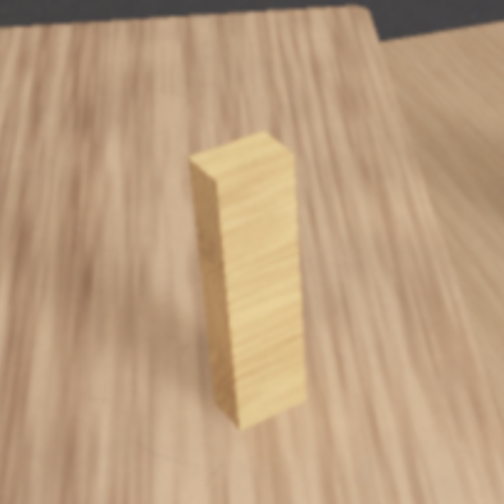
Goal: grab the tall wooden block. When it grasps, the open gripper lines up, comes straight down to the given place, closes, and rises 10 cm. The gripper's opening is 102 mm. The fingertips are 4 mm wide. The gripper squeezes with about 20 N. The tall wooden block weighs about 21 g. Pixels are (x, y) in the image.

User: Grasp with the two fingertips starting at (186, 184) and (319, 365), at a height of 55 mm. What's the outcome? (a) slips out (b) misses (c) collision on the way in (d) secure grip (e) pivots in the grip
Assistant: d
